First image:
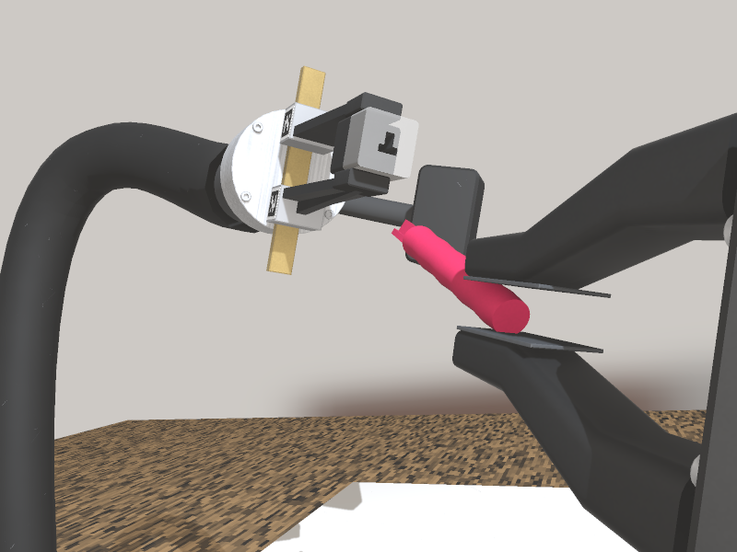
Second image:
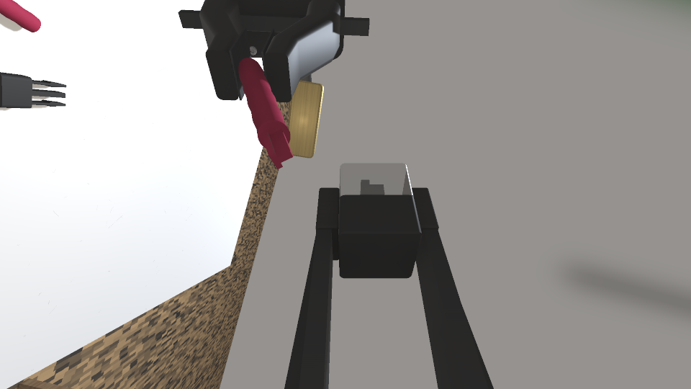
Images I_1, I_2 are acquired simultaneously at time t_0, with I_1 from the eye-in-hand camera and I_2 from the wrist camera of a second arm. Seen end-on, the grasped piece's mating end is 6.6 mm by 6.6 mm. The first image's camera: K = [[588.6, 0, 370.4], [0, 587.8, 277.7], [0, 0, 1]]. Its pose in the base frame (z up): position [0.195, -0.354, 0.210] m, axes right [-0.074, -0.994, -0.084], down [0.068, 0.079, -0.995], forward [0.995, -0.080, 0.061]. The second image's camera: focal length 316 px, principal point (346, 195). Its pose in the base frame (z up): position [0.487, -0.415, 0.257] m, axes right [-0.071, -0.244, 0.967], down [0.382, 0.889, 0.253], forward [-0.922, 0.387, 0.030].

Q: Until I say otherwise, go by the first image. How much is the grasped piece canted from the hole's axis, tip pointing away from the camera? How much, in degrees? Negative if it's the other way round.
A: 5
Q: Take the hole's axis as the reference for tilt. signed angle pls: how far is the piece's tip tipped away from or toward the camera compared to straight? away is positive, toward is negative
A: +5°
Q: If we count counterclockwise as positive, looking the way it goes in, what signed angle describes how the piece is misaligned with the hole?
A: -16°
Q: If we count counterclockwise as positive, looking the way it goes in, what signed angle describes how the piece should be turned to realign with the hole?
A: 16°
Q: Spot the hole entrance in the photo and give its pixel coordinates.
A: (388, 143)
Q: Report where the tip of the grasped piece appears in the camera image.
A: (403, 228)
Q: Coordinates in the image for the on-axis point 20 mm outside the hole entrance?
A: (417, 133)
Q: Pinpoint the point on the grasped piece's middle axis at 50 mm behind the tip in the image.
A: (480, 292)
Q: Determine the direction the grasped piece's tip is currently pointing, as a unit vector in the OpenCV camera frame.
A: [-0.37, -0.41, 0.83]
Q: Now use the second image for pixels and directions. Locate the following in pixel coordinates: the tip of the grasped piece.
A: (282, 158)
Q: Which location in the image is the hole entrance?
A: (371, 188)
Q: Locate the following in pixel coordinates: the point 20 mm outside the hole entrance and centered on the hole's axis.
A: (368, 151)
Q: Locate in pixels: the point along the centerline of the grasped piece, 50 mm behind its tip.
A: (256, 86)
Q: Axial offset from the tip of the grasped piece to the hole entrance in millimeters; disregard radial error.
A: 4 mm
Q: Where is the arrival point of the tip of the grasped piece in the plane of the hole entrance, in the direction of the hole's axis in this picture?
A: (280, 167)
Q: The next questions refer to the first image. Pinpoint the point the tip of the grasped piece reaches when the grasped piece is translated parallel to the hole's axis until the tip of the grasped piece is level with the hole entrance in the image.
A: (397, 229)
